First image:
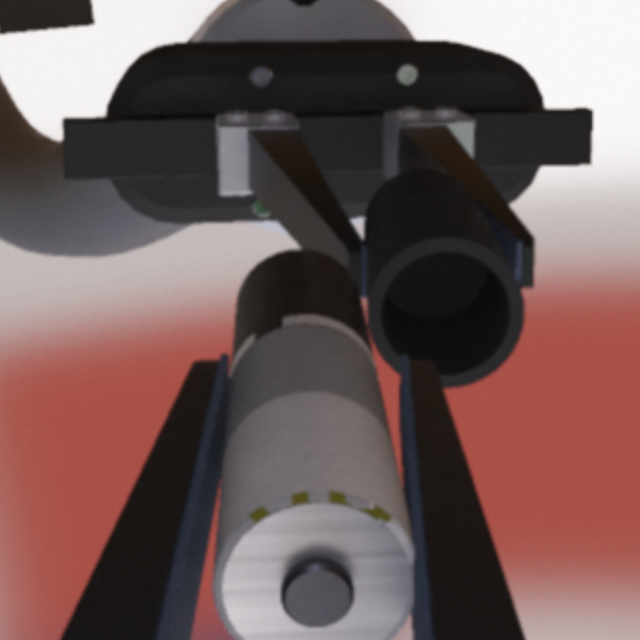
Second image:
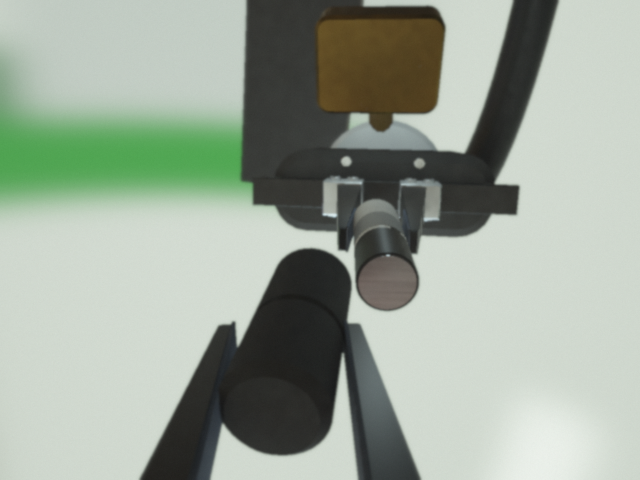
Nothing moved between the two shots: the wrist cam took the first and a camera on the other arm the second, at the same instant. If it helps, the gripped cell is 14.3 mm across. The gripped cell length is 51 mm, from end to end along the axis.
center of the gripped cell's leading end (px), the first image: [299, 306]
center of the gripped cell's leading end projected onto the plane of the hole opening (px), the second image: [387, 284]

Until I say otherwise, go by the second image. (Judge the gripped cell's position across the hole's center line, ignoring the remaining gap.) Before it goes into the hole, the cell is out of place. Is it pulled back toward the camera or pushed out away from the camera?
Pulled back

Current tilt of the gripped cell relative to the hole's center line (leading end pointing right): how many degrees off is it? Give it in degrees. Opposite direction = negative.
3.7

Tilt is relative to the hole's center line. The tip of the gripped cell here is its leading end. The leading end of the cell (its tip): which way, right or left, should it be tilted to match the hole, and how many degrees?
Left, 3.7°
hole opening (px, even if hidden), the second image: [312, 284]
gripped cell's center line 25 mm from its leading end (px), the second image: [380, 246]

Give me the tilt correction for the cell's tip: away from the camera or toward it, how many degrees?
Away from the camera, 4.6°

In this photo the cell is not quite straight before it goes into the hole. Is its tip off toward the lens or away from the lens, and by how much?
Toward the lens, 4.6°
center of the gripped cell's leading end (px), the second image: [387, 283]
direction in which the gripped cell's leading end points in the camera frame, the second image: [-0.07, 0.30, -0.95]
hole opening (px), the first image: [445, 314]
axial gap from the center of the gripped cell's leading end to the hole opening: 0.8 mm
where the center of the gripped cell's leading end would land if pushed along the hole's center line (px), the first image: [299, 304]

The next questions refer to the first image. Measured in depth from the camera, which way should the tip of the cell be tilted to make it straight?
Away from the camera

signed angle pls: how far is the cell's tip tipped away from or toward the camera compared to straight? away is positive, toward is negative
-4.3°
